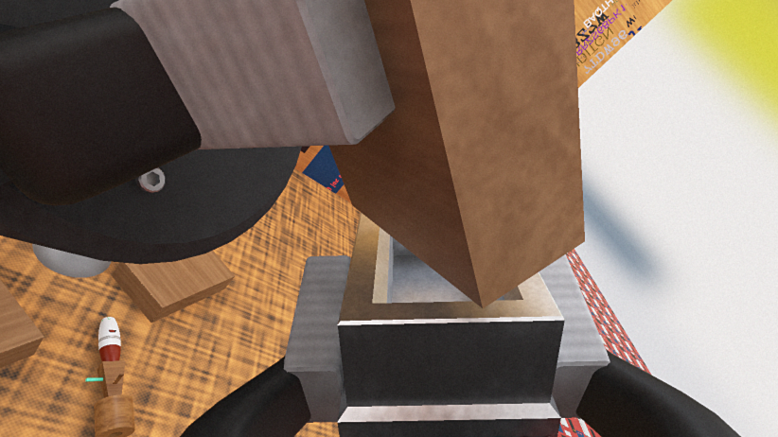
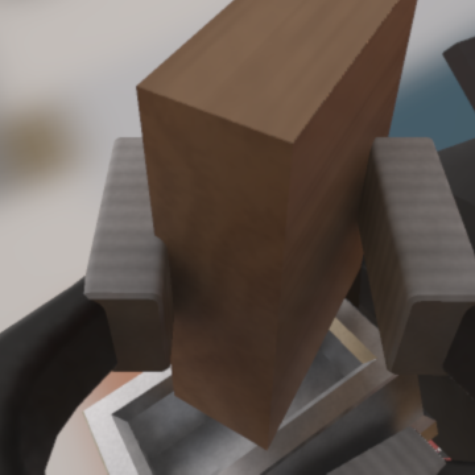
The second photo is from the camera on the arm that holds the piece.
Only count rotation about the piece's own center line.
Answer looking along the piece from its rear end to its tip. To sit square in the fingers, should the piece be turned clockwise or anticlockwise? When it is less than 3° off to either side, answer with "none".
Anticlockwise
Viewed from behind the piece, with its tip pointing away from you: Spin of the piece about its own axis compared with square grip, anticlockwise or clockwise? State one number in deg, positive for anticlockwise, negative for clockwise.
-30
